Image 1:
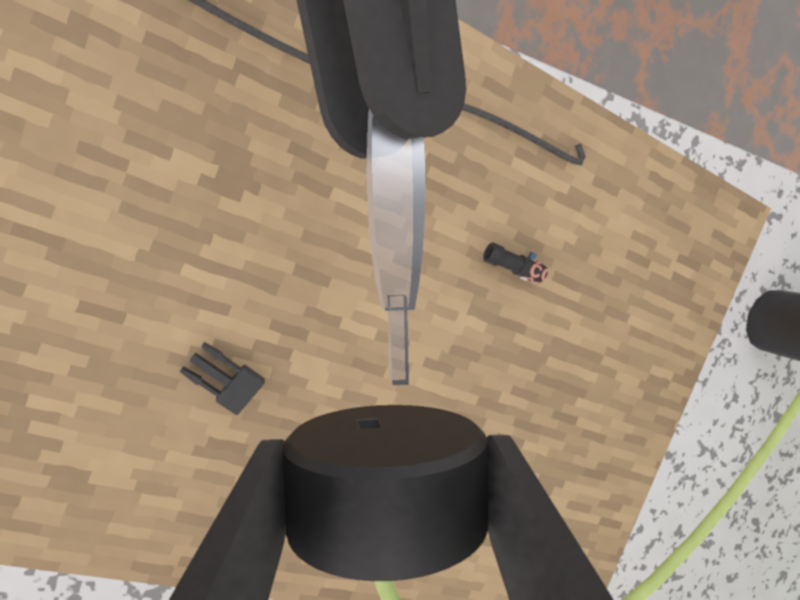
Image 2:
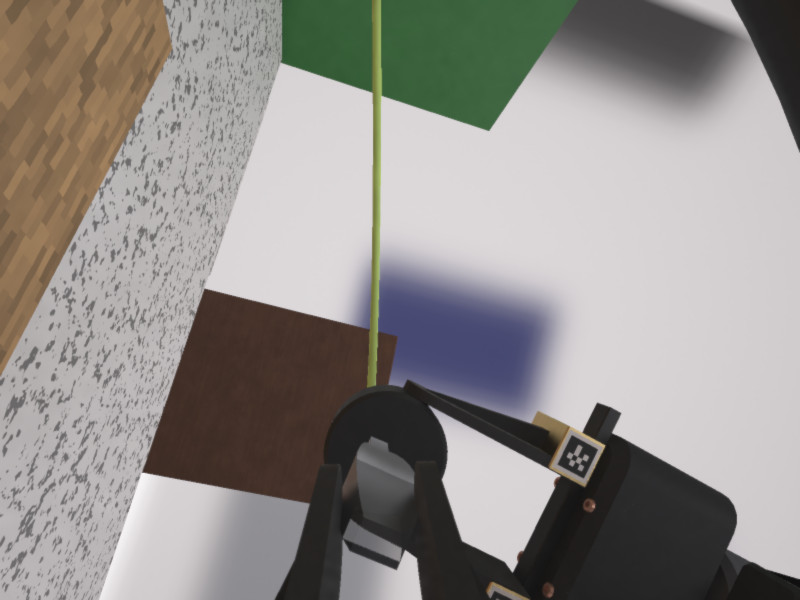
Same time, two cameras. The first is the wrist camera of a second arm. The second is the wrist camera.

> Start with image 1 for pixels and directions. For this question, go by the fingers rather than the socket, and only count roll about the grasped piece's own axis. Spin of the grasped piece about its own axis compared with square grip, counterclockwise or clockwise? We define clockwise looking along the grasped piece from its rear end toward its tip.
clockwise
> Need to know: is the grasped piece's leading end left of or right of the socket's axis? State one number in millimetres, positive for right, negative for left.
7
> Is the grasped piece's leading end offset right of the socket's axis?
yes
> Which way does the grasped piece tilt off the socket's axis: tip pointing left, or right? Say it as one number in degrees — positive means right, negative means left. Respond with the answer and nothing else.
0
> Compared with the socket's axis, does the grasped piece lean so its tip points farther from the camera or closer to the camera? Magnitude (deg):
0°
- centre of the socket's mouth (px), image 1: [369, 423]
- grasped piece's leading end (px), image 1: [399, 382]
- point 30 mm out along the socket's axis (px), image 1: [365, 292]
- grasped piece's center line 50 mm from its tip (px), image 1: [393, 160]
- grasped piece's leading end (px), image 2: [377, 444]
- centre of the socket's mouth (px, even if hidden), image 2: [367, 457]
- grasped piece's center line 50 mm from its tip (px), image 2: [378, 498]
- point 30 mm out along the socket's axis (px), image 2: [366, 485]
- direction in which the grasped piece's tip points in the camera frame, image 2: [-0.05, 0.05, 1.00]
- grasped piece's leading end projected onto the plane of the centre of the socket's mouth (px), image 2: [376, 438]
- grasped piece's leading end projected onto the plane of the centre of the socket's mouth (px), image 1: [400, 421]
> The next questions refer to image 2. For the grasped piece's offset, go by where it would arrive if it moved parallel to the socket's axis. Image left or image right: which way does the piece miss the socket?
Image right
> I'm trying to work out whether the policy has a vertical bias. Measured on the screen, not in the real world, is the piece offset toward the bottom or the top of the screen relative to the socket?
Top
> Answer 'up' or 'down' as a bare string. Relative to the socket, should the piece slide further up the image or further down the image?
down
